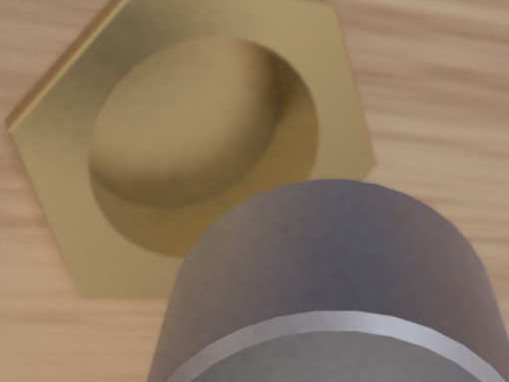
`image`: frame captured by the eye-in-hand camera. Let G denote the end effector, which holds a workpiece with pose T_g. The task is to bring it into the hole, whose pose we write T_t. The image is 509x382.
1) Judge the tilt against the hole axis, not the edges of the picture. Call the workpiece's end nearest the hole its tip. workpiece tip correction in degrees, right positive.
-22
